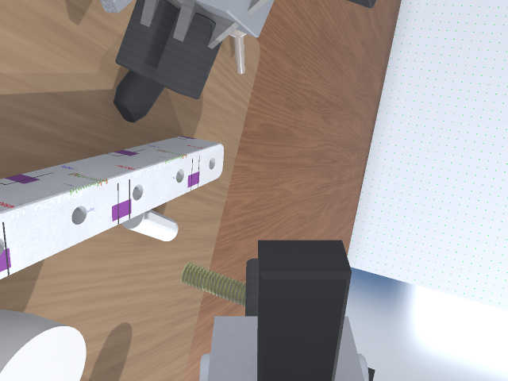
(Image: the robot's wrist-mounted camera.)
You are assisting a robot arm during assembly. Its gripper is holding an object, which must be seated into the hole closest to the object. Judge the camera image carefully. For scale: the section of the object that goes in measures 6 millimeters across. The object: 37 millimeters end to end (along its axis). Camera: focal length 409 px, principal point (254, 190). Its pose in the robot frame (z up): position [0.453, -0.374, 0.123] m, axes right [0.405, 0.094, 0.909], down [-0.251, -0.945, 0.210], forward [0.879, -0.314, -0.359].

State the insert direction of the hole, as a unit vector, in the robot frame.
[0.00, 0.00, -1.00]
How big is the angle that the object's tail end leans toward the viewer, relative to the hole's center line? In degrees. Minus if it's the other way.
-6
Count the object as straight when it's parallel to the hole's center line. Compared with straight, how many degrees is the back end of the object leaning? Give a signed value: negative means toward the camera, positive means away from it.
+6°
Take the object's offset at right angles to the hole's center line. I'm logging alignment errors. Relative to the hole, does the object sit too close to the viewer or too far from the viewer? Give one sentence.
It sits too close to the viewer.
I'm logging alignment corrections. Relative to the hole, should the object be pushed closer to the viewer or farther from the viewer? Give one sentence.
It should be pushed farther from the viewer.
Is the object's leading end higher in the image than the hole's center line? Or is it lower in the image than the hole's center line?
Lower
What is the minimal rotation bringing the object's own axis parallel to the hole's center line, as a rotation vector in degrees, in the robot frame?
[-5, -4, 0]
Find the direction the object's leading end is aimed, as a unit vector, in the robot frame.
[-0.06, 0.10, -0.99]
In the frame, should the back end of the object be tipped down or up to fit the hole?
up
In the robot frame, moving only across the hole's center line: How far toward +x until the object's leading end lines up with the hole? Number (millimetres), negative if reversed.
+7.7
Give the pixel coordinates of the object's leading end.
(185, 272)
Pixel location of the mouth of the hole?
(79, 215)
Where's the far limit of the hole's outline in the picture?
(85, 217)
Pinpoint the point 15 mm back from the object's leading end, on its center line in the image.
(235, 291)
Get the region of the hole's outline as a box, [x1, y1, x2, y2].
[71, 205, 86, 224]
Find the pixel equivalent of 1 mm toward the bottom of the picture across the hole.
3.1
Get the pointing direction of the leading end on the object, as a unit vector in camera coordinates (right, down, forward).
[-0.92, -0.28, 0.27]
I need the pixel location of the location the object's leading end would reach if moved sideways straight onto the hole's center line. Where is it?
(200, 252)
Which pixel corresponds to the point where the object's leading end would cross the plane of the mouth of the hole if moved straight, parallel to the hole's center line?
(60, 230)
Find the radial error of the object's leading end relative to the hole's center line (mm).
8.1 mm
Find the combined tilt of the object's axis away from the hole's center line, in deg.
7°
